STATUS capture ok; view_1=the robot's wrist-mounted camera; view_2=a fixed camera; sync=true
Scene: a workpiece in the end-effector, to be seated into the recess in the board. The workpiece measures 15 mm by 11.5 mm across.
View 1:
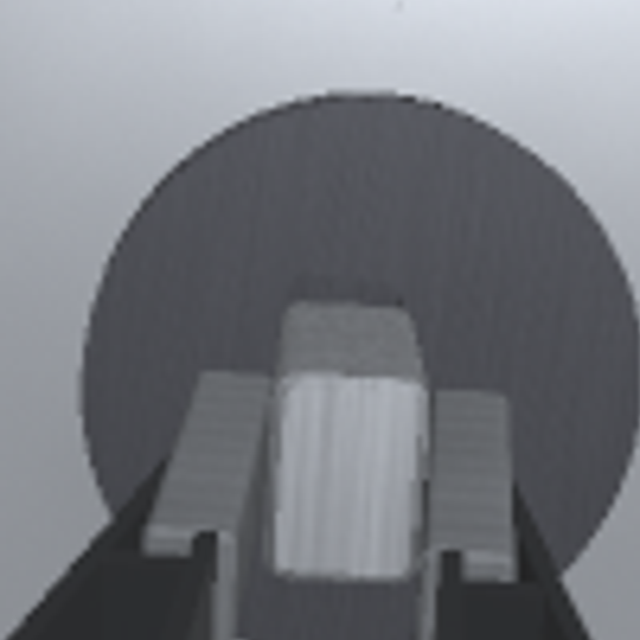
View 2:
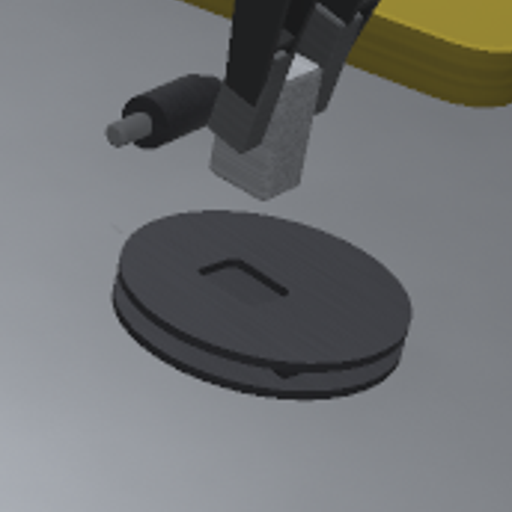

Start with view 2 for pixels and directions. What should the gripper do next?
Tilt the workpiece's back end 2° right and 4° away from the camera, pivoting on its leading end. Roll it 4° clockwise, as seen from its back end. Move the workpiece 3 mm right. Then guide it straight in.
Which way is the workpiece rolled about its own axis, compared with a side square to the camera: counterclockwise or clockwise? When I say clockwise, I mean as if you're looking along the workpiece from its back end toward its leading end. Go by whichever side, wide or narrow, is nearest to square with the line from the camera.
Clockwise
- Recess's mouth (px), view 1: [335, 354]
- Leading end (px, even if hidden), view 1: [343, 387]
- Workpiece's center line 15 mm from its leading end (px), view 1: [344, 436]
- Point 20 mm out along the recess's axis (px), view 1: [354, 407]
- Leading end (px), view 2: [253, 179]
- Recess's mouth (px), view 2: [243, 281]
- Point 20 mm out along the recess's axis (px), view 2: [264, 193]
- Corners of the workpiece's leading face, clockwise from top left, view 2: [210, 171], [244, 156], [296, 186], [263, 202]
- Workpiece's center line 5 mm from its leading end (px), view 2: [257, 157]
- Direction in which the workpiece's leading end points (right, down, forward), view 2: [-0.06, 0.83, 0.56]
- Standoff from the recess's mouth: 22 mm
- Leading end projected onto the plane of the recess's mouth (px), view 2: [229, 278]
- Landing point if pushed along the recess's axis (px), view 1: [323, 330]
